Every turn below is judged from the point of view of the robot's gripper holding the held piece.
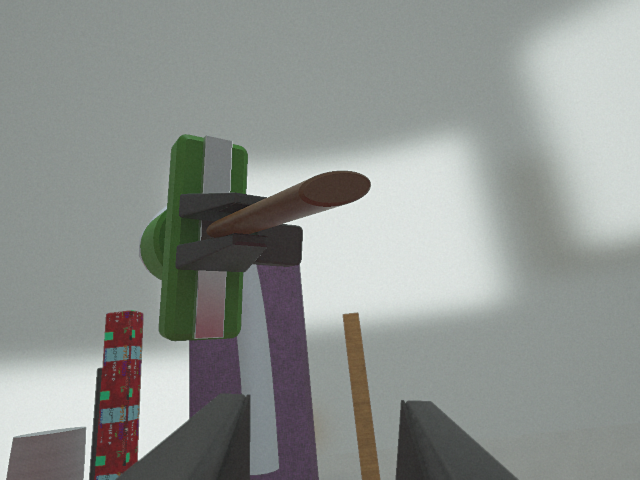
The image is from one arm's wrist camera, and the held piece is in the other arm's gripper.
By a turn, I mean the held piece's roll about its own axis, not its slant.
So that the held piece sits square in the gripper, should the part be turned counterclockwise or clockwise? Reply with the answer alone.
counterclockwise
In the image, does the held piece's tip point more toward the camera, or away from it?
toward
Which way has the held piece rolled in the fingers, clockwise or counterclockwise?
clockwise
